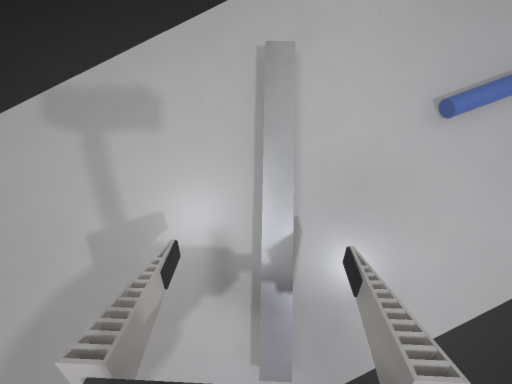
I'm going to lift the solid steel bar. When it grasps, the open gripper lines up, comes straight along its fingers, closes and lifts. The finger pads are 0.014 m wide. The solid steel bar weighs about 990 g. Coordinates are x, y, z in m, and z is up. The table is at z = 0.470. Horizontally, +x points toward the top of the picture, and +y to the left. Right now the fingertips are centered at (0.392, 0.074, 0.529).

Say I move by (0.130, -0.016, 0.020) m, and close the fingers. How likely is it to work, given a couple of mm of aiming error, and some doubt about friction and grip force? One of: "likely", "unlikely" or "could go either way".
unlikely

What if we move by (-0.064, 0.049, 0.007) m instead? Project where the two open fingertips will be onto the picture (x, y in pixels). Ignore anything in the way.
(94, 354) and (268, 362)
